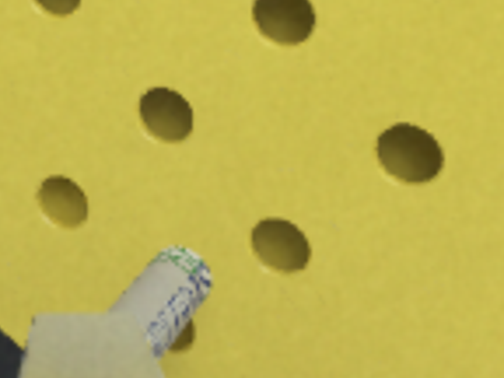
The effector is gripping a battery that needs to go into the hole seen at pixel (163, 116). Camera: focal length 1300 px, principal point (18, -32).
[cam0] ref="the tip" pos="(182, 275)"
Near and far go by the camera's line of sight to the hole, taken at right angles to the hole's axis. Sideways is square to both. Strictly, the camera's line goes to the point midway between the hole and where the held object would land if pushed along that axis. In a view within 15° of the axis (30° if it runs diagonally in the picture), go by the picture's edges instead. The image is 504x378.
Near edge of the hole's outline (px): (180, 97)
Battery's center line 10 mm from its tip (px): (159, 303)
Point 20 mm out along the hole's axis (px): (118, 159)
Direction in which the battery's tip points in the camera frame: [0.47, -0.24, 0.85]
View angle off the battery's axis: 34°
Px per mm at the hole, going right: 5.5
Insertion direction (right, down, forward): [0.48, -0.27, 0.84]
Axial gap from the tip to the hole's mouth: 26 mm
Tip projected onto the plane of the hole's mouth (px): (234, 209)
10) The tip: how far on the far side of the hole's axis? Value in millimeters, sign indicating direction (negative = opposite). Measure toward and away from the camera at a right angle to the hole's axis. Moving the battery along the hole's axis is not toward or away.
4
